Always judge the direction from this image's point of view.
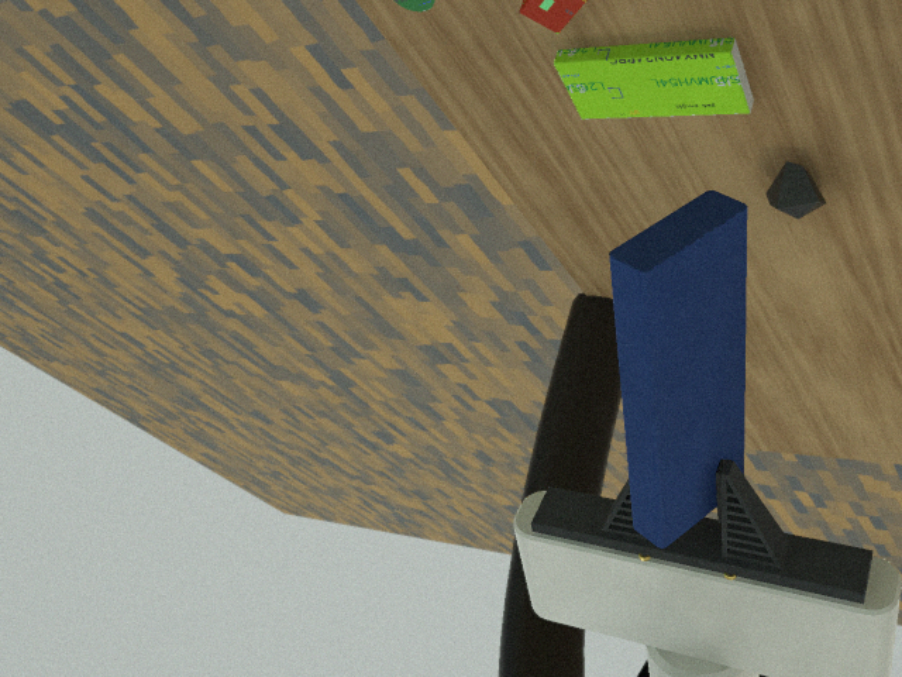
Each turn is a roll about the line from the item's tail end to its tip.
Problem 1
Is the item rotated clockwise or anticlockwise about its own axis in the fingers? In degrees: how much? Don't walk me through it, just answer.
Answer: 28 degrees clockwise
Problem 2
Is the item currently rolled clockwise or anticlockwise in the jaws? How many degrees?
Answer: 28 degrees clockwise
